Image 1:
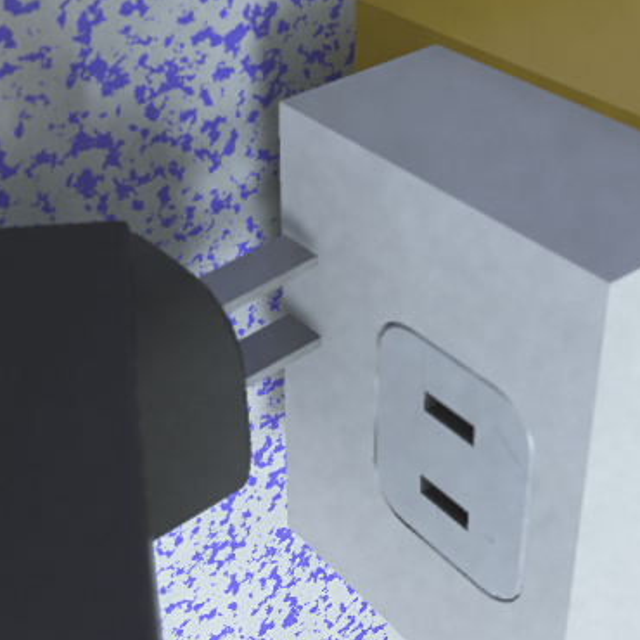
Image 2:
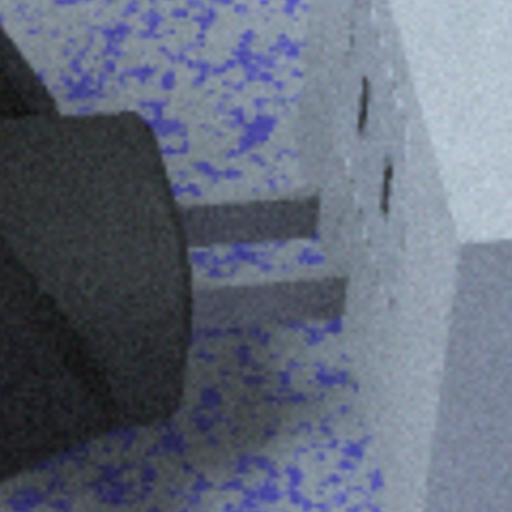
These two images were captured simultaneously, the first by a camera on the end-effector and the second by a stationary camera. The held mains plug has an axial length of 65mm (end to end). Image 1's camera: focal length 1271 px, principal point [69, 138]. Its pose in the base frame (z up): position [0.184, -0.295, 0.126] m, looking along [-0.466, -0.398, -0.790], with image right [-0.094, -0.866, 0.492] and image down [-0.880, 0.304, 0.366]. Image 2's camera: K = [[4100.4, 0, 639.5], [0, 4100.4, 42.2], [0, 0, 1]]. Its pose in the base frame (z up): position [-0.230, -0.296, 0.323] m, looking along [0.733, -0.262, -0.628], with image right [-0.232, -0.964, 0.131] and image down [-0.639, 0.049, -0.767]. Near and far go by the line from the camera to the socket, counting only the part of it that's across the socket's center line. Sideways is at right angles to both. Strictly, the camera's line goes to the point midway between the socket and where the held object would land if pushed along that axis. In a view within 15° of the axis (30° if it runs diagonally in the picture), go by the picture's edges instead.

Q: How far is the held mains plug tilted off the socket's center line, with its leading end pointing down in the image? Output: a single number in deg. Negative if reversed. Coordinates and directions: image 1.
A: -3.7
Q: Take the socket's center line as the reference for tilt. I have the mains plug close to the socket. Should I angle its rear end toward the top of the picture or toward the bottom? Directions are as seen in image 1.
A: Top
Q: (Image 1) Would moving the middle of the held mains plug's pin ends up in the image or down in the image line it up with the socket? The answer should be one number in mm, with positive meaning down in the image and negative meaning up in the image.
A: 25
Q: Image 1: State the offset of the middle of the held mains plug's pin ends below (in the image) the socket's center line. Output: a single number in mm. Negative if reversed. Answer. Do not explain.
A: -25
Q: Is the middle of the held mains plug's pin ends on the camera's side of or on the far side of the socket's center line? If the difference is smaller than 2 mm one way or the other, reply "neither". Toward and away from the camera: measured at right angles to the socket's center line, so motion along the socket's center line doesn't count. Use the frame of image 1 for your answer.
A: far side
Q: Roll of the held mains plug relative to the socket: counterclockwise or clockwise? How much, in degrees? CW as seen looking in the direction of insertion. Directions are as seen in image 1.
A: clockwise, 1.0 degrees
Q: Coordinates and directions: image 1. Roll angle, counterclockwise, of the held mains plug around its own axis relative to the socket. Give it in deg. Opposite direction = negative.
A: -1.0
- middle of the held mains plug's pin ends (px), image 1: [305, 289]
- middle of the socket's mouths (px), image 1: [446, 461]
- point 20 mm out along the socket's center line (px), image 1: [308, 535]
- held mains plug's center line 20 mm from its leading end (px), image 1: [177, 358]
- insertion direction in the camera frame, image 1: [0.87, -0.30, 0.40]
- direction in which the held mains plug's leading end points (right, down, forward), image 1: [0.84, -0.37, 0.39]
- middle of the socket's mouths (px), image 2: [375, 146]
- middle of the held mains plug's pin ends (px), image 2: [330, 252]
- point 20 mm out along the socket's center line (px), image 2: [182, 157]
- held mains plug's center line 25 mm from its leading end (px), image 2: [104, 270]
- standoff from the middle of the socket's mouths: 1 mm
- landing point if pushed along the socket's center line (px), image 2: [336, 251]
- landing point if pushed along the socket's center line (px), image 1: [309, 287]
